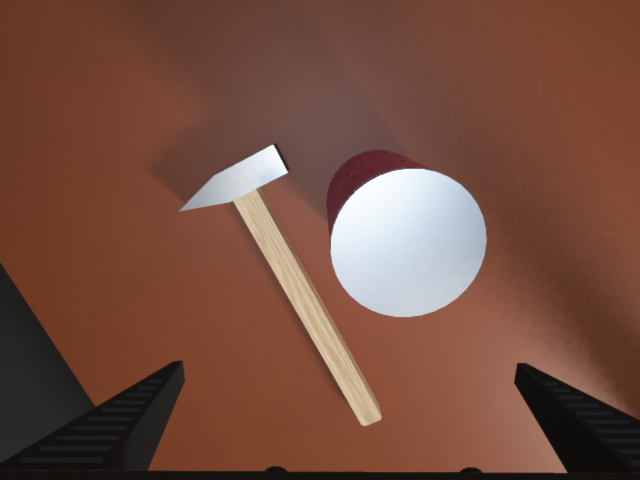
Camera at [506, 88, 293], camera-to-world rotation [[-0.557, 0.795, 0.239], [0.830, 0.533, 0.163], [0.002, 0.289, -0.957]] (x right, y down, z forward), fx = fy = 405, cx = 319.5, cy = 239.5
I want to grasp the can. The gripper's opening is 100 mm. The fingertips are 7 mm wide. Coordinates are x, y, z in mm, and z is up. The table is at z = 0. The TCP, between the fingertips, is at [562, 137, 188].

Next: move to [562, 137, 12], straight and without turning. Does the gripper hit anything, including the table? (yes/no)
yes
